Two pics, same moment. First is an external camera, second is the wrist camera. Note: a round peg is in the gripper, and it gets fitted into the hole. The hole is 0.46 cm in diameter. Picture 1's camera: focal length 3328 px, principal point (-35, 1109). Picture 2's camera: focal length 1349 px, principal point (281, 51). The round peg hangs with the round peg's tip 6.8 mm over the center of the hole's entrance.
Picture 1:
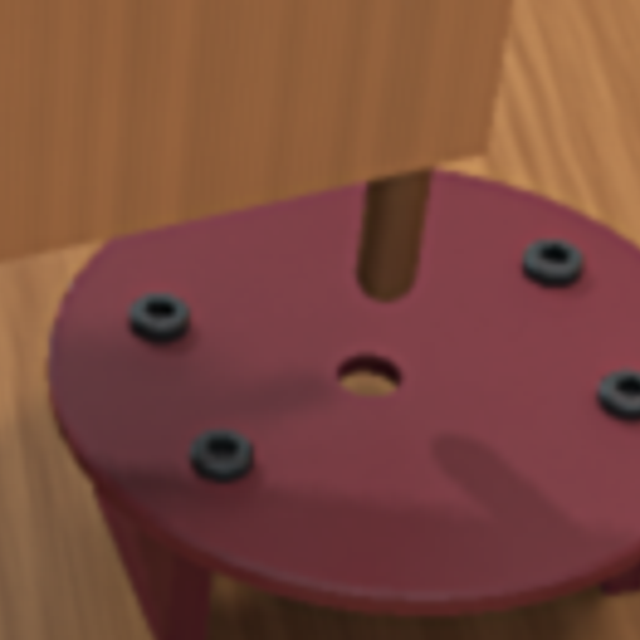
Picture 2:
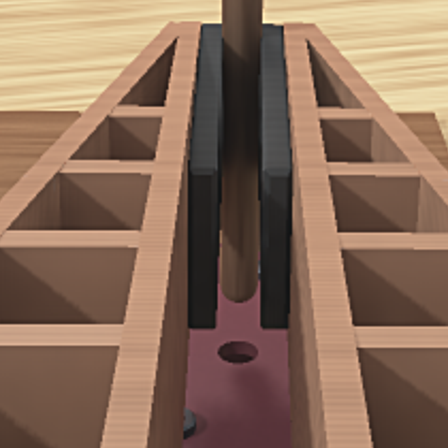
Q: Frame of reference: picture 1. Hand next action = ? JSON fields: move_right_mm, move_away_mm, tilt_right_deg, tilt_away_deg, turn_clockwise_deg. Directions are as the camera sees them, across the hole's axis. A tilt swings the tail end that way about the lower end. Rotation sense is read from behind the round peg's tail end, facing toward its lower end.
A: {"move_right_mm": -0.1, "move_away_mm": 0.0, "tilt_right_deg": 0, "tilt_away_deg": 0, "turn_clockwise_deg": 0}
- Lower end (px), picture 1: (382, 295)
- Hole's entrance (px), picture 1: (369, 375)
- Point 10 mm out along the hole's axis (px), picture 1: (386, 256)
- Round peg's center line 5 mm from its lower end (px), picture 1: (391, 235)
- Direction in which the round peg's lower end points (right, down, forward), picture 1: [-0.02, 0.63, 0.77]
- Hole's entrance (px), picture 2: (238, 352)
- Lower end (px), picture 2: (238, 300)
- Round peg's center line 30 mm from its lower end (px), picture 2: (241, 51)
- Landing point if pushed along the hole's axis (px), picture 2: (238, 351)
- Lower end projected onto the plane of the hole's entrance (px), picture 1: (371, 375)
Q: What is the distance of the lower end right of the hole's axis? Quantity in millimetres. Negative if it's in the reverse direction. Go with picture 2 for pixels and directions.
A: 0
